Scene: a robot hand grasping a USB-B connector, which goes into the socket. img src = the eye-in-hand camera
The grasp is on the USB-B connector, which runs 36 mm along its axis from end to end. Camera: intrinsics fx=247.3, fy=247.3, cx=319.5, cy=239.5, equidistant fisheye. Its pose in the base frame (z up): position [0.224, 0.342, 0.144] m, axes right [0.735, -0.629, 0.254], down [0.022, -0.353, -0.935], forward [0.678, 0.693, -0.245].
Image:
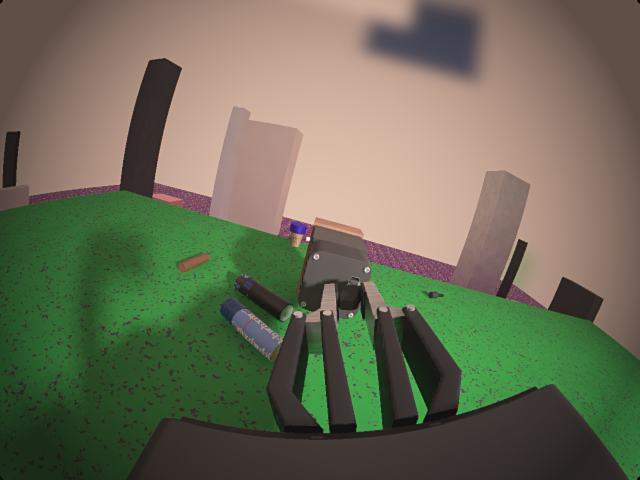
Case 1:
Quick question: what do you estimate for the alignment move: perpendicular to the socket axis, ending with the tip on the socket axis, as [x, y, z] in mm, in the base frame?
[-0.2, 0.1, 0.1]
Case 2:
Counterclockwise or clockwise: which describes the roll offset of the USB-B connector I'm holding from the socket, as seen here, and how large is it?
Counterclockwise, 18°.
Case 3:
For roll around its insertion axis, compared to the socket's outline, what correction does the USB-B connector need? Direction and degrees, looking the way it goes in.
Clockwise 18°
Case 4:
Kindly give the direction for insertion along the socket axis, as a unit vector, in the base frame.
[0.67, 0.74, 0.00]
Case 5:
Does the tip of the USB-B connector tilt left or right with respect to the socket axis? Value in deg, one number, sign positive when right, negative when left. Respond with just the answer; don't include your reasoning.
14
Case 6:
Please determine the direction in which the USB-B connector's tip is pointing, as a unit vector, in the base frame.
[0.85, 0.53, 0.00]
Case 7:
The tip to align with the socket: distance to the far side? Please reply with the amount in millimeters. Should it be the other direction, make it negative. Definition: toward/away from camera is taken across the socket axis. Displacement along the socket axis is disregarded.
-0.2
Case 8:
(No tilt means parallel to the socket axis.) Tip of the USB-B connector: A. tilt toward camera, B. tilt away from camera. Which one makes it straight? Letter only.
A
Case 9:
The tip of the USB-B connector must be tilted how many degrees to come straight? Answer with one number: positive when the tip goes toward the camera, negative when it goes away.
+8°
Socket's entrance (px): (354, 281)
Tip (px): (355, 285)
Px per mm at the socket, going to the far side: 1.1
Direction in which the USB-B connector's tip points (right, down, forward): [0.30, -0.17, 0.94]
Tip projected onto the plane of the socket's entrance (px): (354, 282)
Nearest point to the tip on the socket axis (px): (355, 285)
